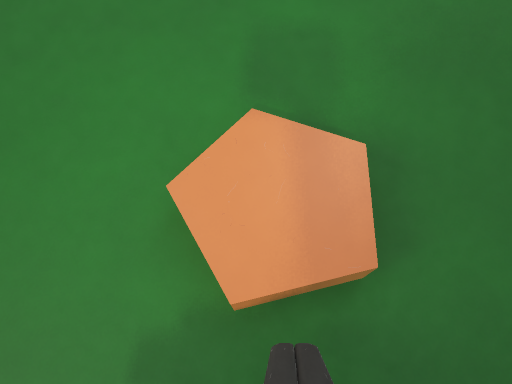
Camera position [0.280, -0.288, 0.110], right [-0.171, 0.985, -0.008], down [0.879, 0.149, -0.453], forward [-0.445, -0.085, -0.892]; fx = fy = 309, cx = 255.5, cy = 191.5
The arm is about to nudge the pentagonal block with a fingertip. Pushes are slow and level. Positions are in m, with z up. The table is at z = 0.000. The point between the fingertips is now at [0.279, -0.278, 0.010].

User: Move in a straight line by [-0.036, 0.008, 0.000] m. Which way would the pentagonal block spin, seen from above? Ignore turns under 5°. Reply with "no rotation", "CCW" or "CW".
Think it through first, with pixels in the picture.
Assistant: The push goes from [293, 349] to [331, 237].
In the picture, it goes mostly up.
The center of mass is at [276, 203].
The push's line passes right of the center of mass.
Pushing up, right of the center of mass, turns it counterclockwise.
Answer: CCW
